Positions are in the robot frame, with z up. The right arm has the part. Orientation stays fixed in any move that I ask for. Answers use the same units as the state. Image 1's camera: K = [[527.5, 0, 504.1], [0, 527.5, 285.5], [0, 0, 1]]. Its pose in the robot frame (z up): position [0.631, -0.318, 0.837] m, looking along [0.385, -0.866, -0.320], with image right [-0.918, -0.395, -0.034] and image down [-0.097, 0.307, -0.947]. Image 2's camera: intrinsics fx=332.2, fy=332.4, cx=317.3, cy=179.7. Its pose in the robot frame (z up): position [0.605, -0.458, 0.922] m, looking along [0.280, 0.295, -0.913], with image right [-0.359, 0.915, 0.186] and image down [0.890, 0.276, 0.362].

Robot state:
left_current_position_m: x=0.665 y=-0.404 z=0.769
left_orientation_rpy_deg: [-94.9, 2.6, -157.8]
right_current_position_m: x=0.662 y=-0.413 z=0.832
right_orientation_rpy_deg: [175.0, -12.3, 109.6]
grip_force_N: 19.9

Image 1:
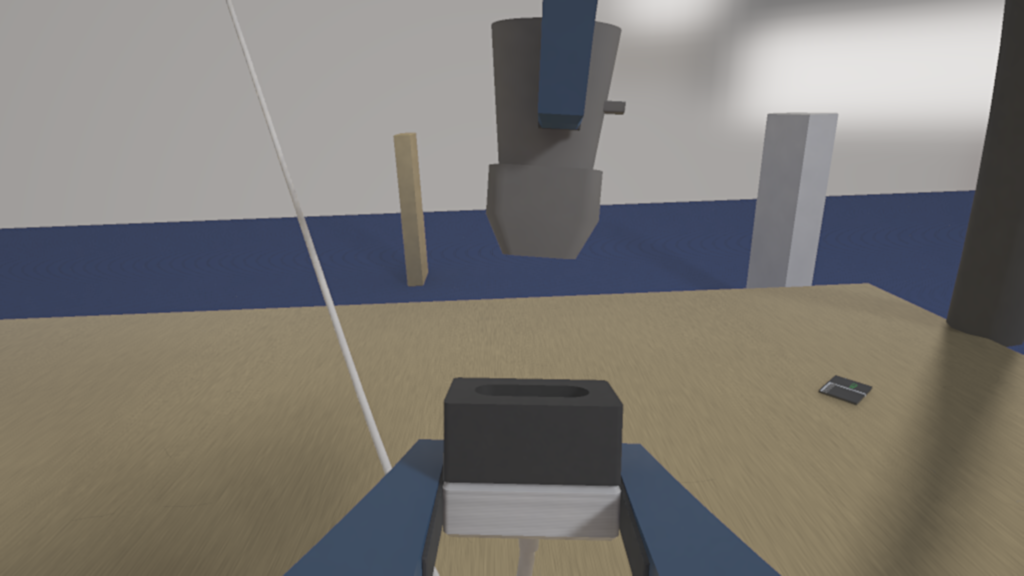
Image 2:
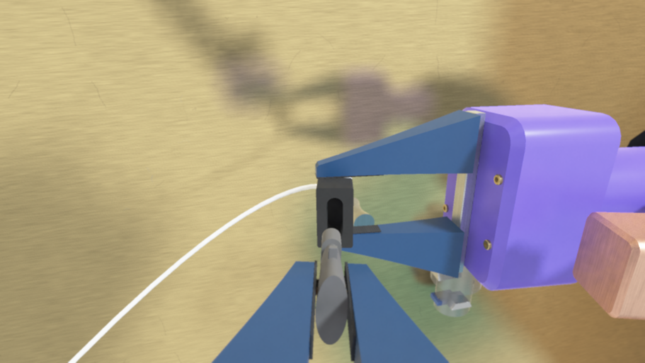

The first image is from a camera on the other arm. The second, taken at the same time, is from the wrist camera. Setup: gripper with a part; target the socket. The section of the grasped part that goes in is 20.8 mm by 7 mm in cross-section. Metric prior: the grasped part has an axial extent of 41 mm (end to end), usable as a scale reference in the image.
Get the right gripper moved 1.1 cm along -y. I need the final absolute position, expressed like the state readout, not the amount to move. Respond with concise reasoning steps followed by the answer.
Now at x=0.662 y=-0.413 z=0.832
Move by x=0.000 y=-0.011 z=0.000
x: 0.662 + 0.000 = 0.662
y: -0.413 - 0.011 = -0.424
z: 0.832 + 0.000 = 0.832
Answer: x=0.662 y=-0.424 z=0.832
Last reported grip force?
19.9 N
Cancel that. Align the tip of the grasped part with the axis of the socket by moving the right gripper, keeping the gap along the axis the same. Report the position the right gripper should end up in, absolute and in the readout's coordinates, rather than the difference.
x=0.662 y=-0.411 z=0.832
